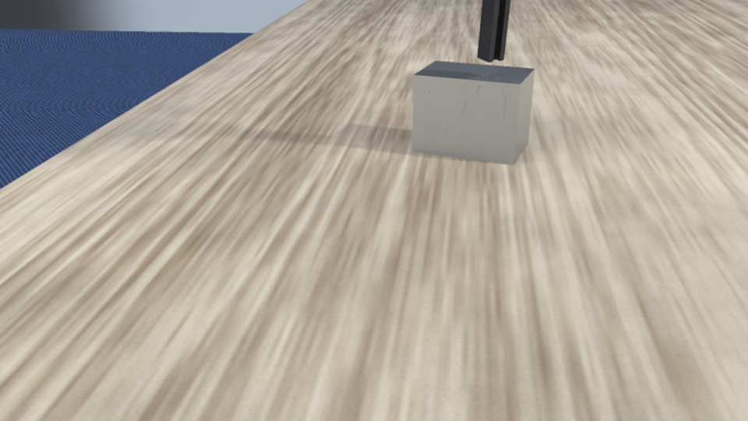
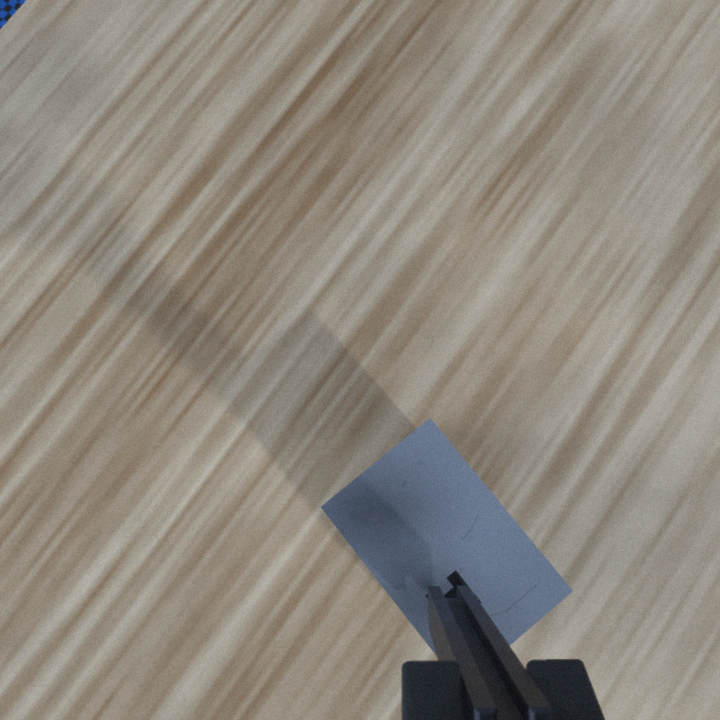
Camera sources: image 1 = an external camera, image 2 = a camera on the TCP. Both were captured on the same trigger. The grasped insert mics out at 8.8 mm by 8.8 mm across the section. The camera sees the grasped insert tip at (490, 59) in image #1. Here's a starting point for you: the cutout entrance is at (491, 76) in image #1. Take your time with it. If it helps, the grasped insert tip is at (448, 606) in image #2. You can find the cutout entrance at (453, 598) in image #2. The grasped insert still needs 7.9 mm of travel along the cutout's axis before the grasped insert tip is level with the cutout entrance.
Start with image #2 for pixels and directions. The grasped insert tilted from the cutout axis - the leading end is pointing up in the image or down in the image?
up
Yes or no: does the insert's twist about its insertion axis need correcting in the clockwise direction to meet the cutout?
No
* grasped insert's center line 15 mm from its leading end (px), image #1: (493, 26)
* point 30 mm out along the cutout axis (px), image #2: (469, 618)
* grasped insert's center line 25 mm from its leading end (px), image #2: (461, 634)
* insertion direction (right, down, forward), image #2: [0.02, 0.19, 0.98]
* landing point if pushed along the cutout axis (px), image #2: (444, 601)
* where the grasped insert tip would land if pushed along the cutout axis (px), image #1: (489, 76)
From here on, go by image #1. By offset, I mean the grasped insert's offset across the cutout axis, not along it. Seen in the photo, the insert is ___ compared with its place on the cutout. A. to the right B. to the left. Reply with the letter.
B
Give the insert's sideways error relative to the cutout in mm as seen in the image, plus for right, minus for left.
-1.1 mm
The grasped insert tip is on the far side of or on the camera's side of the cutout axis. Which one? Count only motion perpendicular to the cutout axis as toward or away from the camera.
camera's side
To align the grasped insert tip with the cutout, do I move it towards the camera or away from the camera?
away
